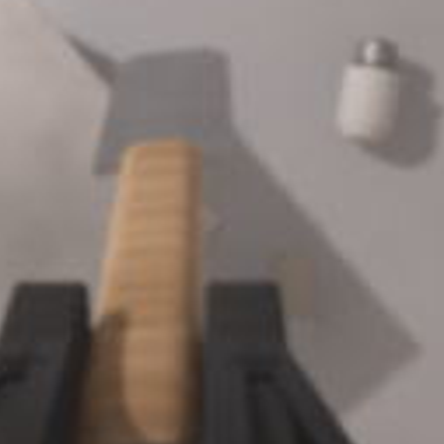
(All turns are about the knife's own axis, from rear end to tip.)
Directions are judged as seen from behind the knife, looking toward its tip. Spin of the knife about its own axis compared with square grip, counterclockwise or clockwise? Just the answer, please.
Counterclockwise
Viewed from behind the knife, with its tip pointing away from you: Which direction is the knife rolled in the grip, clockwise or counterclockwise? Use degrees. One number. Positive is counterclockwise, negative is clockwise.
+6
